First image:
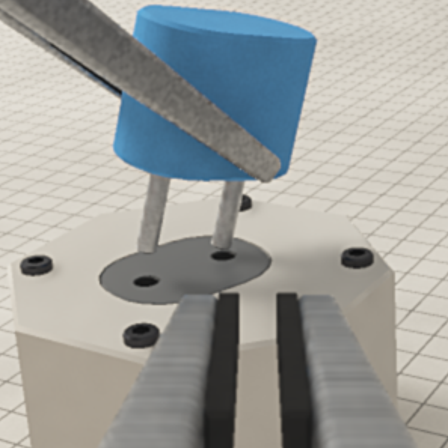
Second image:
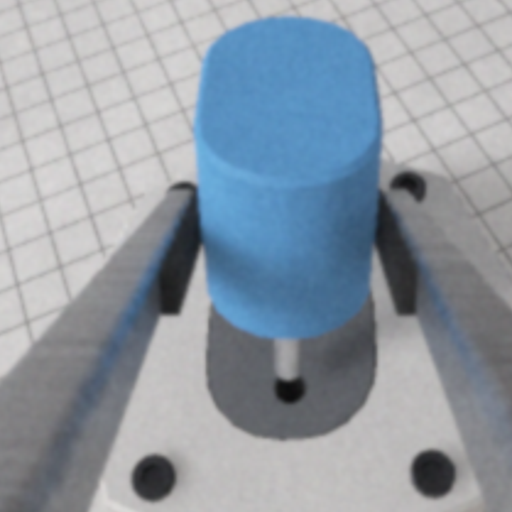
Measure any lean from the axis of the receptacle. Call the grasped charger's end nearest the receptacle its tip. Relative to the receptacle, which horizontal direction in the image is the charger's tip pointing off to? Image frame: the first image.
Left

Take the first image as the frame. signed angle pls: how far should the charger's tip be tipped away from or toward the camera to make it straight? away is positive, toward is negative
+3°

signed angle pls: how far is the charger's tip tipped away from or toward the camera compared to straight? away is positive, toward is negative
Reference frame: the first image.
-3°

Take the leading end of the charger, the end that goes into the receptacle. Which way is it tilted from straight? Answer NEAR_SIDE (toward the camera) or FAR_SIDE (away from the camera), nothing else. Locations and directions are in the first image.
NEAR_SIDE
